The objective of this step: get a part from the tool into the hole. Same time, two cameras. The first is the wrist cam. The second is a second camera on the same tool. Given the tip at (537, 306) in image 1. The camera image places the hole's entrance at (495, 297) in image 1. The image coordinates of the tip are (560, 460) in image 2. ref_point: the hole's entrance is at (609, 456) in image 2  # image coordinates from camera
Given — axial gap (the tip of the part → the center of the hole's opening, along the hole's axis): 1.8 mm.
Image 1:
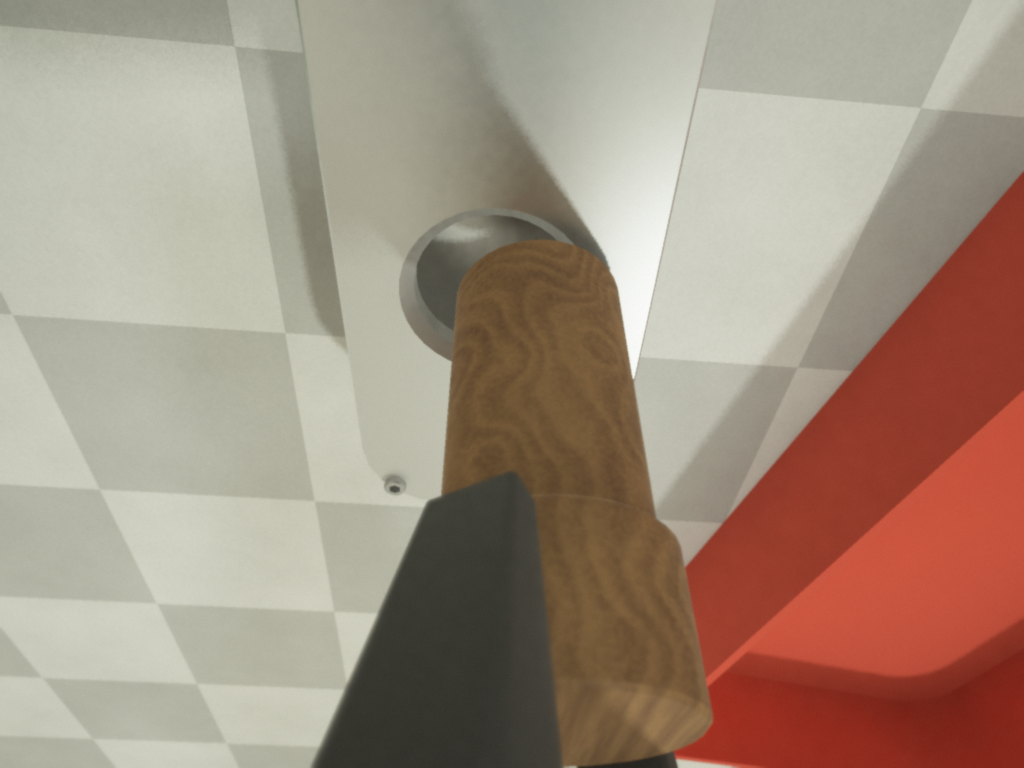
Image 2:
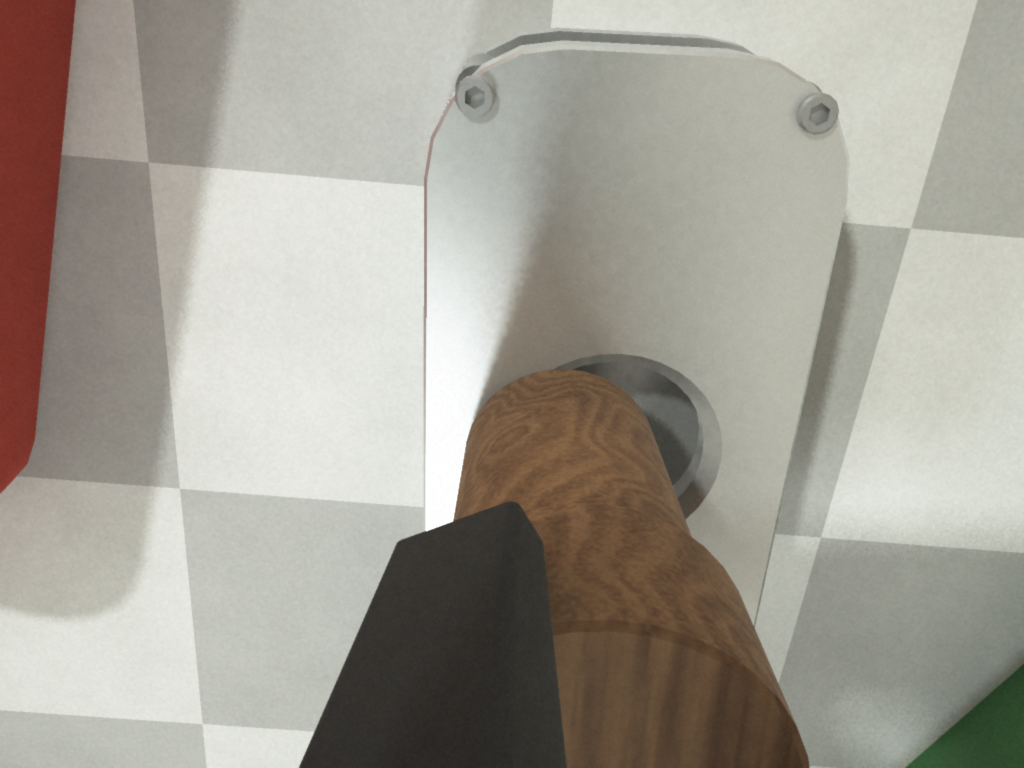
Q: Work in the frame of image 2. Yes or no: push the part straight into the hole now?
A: No. Tilt the part's tail end 8° away from the viewer, pivoting on its tip. Move the part 6 mm to the right and 1 mm away from the viewer. Then slide it straight in.
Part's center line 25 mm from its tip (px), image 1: (543, 442)
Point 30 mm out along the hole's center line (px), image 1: (489, 440)
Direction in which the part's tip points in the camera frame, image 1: [0.00, -0.75, 0.66]
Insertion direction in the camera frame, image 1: [0.00, -0.65, 0.76]
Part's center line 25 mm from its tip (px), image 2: (569, 559)
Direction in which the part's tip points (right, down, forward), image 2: [0.01, -0.31, 0.95]
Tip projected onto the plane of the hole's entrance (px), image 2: (559, 453)
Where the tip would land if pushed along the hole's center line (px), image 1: (537, 299)
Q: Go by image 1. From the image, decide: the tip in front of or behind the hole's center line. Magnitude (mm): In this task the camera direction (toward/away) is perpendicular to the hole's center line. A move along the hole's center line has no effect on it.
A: 0 mm
